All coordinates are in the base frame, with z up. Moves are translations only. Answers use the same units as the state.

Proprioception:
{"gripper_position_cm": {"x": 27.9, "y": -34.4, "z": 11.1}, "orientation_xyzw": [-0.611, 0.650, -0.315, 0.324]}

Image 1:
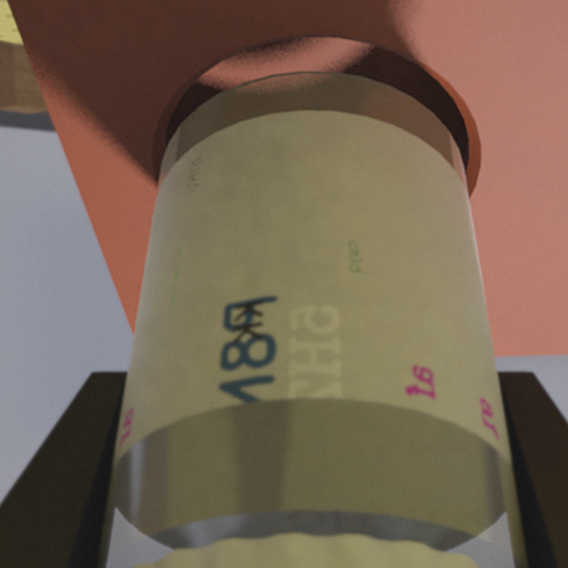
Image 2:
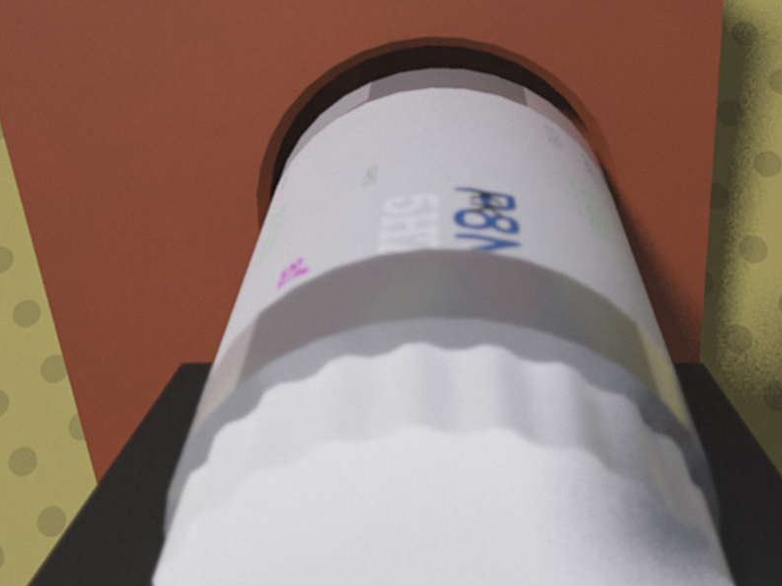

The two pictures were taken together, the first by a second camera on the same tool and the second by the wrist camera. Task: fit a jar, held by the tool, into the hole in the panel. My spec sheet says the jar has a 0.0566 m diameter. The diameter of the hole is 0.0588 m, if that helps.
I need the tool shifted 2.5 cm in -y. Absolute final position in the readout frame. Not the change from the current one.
{"x": 27.9, "y": -36.9, "z": 11.1}

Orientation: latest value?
[-0.611, 0.650, -0.315, 0.324]
